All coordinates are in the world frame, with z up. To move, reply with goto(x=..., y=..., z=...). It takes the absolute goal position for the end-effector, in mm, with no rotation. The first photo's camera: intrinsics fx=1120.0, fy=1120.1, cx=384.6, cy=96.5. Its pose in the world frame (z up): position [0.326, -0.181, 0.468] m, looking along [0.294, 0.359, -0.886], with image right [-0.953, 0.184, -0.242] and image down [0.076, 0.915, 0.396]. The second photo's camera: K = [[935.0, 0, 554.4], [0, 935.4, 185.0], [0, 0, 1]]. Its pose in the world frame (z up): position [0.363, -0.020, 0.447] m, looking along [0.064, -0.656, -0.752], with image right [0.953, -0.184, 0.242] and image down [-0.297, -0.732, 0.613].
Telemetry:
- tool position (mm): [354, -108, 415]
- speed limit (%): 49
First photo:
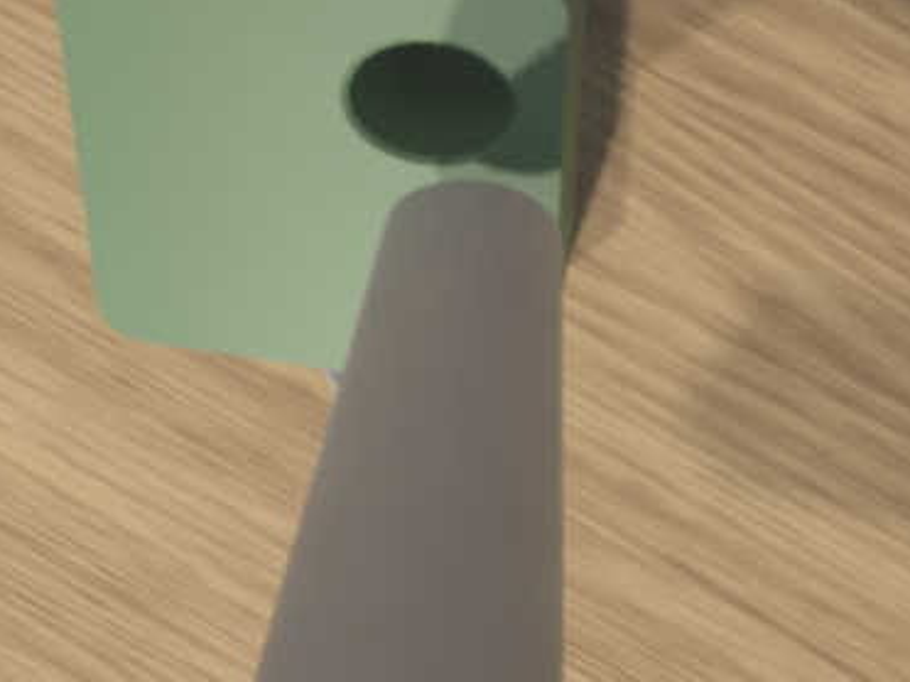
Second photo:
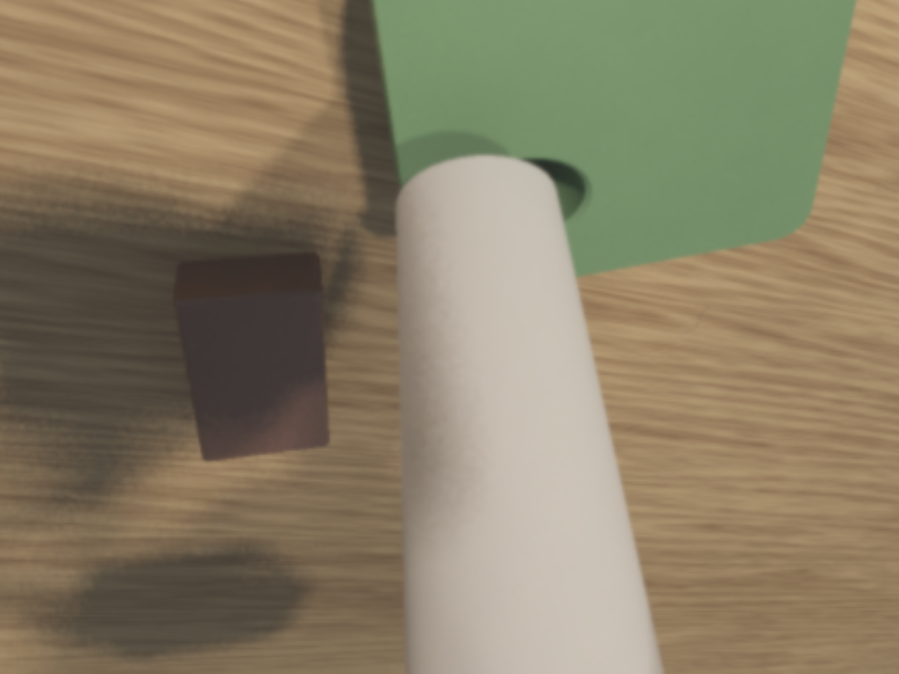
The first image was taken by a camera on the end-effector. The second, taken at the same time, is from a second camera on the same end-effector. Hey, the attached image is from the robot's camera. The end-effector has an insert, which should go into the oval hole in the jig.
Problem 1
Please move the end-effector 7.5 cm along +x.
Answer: goto(x=429, y=-108, z=415)

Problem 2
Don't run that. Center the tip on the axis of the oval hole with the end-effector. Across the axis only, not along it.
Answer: goto(x=360, y=-122, z=415)
